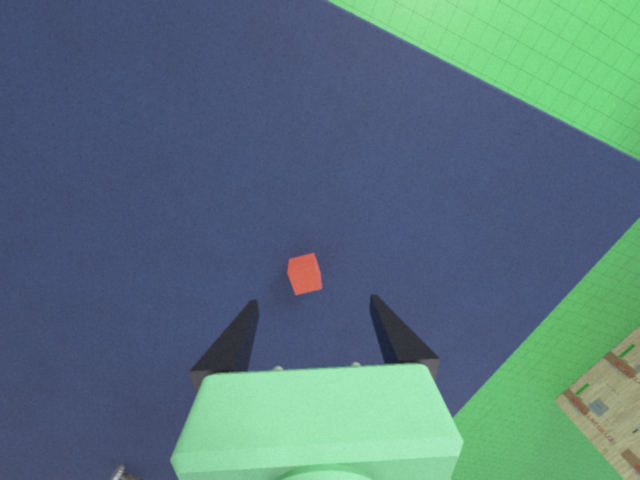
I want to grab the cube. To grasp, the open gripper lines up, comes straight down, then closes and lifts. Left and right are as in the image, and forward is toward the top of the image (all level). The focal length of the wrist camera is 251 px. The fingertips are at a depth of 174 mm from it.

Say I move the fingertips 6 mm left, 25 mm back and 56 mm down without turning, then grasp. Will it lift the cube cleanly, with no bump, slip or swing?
No.
